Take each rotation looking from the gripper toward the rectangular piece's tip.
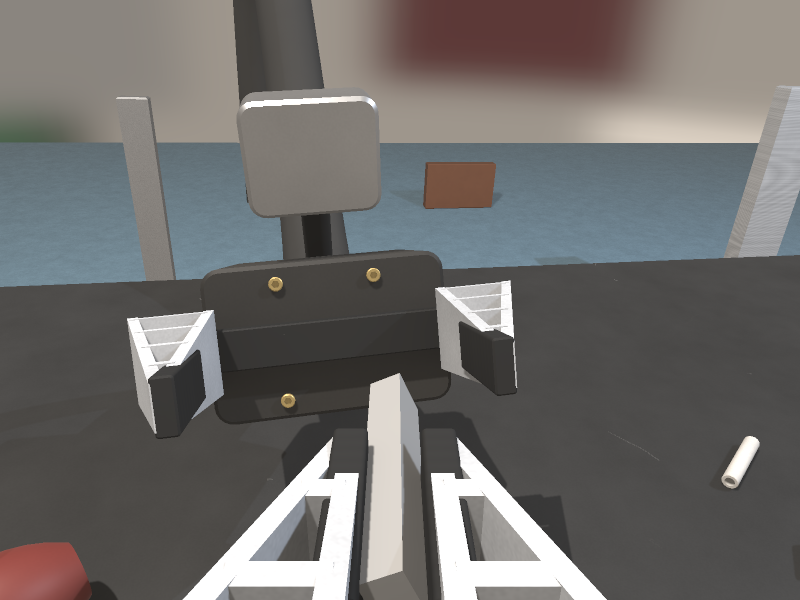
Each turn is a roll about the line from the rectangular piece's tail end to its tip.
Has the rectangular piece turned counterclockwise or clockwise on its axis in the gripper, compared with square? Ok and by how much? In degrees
counterclockwise, 24°
